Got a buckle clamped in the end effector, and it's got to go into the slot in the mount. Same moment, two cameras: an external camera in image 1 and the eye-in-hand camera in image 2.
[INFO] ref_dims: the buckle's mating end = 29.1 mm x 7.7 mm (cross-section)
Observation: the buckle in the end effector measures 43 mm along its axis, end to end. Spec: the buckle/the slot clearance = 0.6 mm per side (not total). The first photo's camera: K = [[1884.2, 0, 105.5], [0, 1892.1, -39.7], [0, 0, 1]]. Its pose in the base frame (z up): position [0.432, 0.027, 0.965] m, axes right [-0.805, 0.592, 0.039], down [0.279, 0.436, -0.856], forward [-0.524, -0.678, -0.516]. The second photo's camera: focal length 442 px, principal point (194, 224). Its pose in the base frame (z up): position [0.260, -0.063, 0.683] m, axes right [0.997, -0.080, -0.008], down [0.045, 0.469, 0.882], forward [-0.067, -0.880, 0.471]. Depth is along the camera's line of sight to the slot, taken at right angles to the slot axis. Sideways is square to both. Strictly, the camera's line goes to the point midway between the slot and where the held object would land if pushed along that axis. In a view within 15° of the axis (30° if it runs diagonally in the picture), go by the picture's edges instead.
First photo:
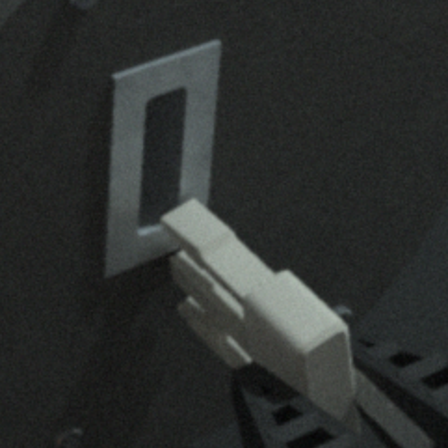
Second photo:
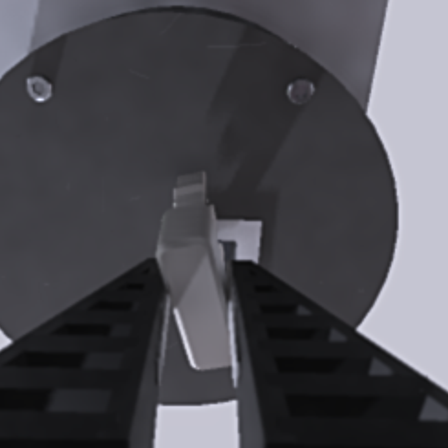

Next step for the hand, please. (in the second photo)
Turn the buckle 14 degrees clockwise, as seen from its back end. Move the buckle 5.2 mm right and 23.9 mm away from the camera. Then push it straight in.
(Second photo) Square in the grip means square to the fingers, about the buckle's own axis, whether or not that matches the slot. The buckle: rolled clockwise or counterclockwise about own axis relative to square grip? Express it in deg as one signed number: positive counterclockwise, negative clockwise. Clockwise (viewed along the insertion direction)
14
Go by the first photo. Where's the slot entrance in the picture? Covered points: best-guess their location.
(162, 162)
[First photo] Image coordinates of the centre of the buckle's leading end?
(186, 257)
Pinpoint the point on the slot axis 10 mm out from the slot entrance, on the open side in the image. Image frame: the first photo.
(194, 193)
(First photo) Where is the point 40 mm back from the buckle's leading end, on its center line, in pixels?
(322, 391)
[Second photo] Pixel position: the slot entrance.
(220, 281)
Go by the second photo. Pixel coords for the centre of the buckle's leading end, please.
(201, 215)
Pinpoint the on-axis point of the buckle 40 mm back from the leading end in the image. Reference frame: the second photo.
(200, 303)
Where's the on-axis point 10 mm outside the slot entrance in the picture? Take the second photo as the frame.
(222, 301)
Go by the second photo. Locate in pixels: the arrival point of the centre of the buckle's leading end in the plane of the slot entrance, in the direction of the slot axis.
(201, 214)
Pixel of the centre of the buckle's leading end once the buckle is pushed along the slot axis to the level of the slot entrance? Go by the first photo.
(183, 254)
